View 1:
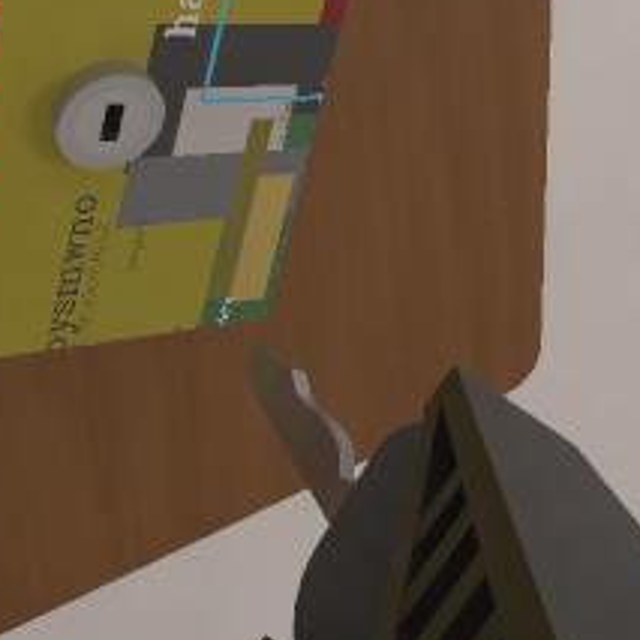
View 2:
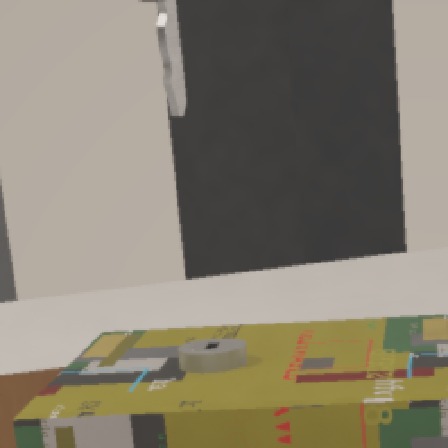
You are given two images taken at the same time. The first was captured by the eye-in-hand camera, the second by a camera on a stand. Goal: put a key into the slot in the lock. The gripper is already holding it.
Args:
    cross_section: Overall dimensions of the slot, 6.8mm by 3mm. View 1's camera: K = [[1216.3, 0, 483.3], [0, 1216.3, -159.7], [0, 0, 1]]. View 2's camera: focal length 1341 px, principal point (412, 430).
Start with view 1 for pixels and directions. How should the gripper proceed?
Swing the key's back end 3° further from the camera, pivoting on its tip. Turn it 23° anticlockwise, as seen from its back end. Shift the key 3.2 mm to the left. Then guide it straight in.
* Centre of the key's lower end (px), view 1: (259, 348)
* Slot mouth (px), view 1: (112, 122)
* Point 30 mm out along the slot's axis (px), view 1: (168, 231)
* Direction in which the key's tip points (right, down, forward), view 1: [-0.52, -0.28, 0.80]
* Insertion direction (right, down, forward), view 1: [-0.51, -0.33, 0.79]
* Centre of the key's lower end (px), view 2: (177, 116)
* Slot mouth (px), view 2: (212, 346)
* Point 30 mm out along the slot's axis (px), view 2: (200, 229)
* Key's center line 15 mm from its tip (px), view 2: (170, 52)
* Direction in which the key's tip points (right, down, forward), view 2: [0.05, 0.94, 0.34]
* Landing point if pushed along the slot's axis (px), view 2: (200, 348)
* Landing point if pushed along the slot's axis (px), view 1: (130, 111)
